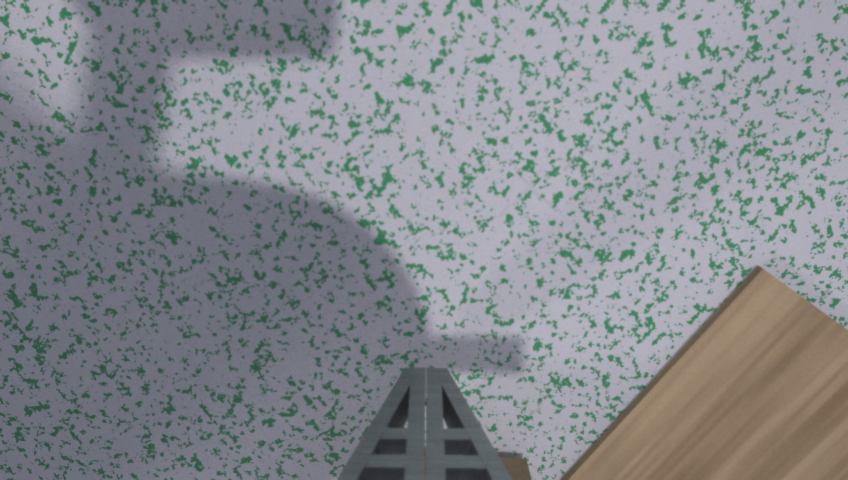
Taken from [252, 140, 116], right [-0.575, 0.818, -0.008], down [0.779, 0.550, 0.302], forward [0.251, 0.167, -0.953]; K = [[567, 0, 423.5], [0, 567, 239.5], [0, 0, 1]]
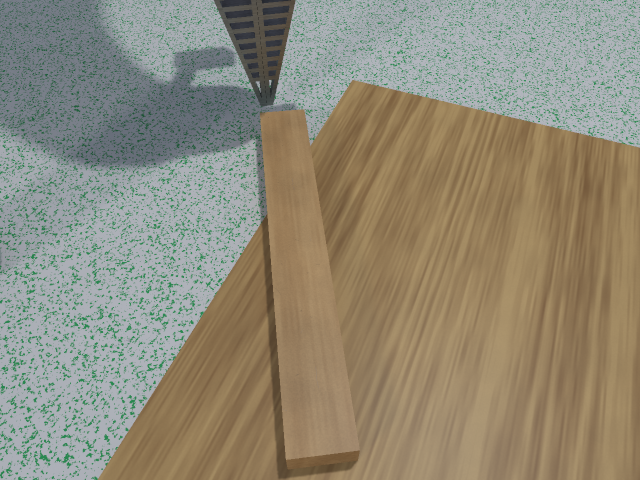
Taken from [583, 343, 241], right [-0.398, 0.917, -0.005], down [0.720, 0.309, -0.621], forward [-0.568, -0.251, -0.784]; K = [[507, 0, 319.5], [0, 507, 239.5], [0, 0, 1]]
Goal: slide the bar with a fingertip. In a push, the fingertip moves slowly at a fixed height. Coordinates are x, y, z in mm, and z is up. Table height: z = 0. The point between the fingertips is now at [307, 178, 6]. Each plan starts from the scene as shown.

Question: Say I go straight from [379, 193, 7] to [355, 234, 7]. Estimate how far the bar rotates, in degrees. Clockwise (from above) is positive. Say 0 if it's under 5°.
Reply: 15

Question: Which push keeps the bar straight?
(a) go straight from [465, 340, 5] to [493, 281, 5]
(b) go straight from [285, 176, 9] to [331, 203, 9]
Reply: (b)

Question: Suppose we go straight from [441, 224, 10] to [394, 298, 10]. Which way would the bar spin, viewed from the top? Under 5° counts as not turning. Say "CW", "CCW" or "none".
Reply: CW

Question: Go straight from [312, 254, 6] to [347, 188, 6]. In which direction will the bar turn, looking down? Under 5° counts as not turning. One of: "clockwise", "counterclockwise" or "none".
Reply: counterclockwise

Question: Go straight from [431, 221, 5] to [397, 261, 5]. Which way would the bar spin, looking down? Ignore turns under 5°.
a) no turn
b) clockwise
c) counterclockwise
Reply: b

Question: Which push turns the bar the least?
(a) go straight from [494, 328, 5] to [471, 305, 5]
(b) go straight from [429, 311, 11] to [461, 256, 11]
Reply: (a)
